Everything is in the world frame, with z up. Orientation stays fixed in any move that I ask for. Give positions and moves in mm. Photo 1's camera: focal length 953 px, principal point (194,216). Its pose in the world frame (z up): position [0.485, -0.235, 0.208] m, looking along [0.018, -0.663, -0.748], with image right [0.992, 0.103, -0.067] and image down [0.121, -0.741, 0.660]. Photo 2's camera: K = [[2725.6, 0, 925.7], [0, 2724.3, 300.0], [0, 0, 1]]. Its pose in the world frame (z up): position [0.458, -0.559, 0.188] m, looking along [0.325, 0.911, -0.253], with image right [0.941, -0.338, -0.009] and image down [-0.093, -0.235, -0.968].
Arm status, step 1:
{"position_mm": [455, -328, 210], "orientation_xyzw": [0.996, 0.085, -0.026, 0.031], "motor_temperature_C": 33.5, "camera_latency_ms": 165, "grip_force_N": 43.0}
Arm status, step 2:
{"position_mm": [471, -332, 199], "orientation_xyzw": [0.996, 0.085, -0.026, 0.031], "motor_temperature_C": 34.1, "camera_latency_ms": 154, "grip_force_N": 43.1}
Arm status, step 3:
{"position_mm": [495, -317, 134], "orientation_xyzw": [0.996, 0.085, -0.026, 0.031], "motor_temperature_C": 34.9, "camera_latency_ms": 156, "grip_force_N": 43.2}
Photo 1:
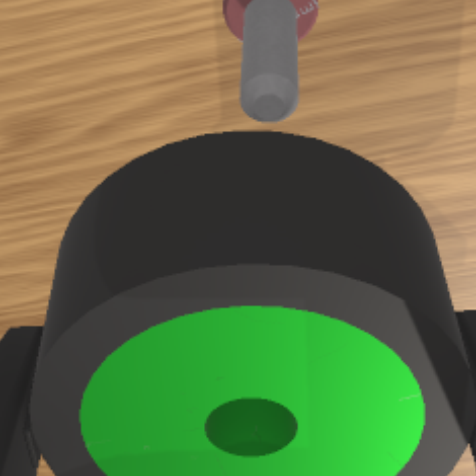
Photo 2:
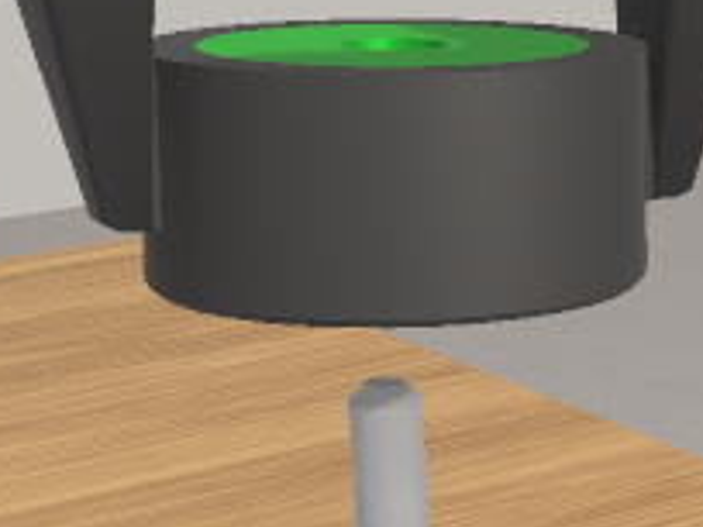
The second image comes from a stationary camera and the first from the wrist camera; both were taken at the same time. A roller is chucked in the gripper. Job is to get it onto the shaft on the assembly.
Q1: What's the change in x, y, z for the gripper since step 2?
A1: [24, 15, -65]
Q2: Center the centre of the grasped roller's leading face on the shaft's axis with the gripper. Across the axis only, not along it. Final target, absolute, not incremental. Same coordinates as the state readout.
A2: [495, -301, 134]
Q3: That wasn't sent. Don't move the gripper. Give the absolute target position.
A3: [495, -317, 134]
